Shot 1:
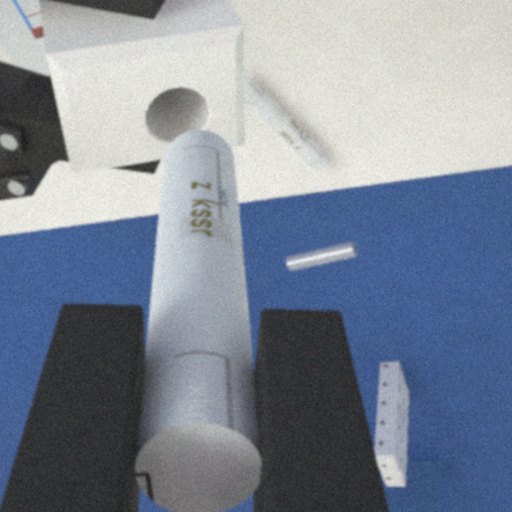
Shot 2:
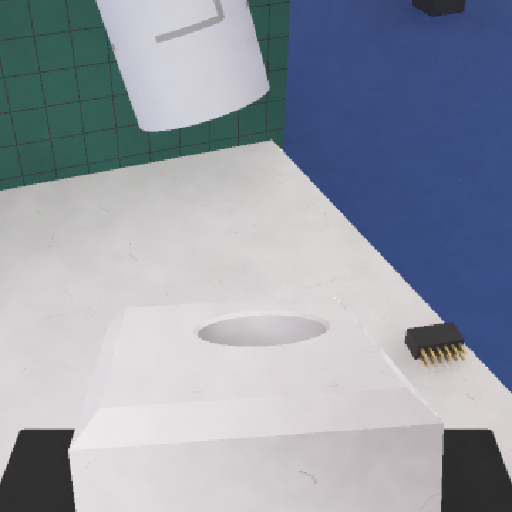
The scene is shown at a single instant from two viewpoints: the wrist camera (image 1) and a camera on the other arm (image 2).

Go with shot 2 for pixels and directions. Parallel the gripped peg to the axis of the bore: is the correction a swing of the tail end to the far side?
Yes
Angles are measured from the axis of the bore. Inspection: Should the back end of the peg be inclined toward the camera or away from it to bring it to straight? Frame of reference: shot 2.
The back end should be inclined 12° away from the camera.
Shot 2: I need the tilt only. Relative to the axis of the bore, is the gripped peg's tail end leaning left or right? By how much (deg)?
Left, 13 deg
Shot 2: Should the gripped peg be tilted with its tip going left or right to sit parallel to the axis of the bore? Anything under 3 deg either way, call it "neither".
Left
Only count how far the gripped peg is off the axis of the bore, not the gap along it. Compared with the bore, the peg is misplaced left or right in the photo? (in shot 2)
Left
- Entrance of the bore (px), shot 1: (177, 116)
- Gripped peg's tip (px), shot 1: (199, 162)
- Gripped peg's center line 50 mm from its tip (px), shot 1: (199, 314)
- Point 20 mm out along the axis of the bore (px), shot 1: (196, 173)
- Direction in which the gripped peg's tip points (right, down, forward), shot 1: [-0.03, -0.51, 0.86]
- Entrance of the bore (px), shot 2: (261, 327)
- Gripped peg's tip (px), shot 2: (204, 105)
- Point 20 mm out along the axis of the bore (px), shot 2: (253, 132)
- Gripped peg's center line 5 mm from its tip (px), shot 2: (188, 54)
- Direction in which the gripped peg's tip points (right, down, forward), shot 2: [0.27, 0.82, 0.50]
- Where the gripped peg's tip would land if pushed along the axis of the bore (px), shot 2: (217, 329)
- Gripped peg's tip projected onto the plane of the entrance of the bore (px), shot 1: (177, 97)
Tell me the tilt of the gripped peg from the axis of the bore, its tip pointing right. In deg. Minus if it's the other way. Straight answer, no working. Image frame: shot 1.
+8
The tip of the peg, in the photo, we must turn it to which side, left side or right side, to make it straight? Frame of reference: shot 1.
left
